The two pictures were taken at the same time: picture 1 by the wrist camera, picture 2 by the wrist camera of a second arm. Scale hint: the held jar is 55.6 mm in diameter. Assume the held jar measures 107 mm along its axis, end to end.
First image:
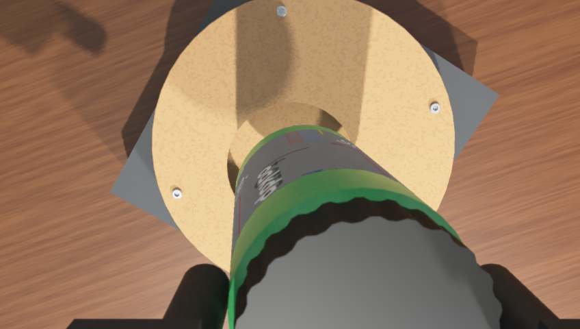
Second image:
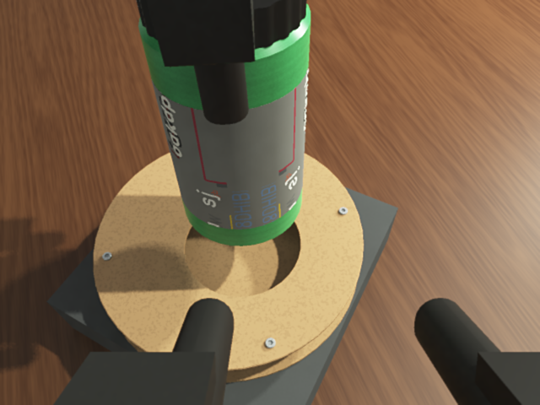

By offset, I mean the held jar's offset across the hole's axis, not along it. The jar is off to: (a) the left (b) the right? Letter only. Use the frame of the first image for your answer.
b
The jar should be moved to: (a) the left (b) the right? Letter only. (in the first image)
a
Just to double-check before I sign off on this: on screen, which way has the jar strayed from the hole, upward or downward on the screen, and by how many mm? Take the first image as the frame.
Downward, 3 mm
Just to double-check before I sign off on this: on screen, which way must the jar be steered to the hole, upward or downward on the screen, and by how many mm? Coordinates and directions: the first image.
Upward, 3 mm
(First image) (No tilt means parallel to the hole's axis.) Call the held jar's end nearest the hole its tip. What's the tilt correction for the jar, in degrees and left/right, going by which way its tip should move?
4° right
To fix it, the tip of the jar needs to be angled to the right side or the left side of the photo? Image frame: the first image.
It needs to be angled to the right side.
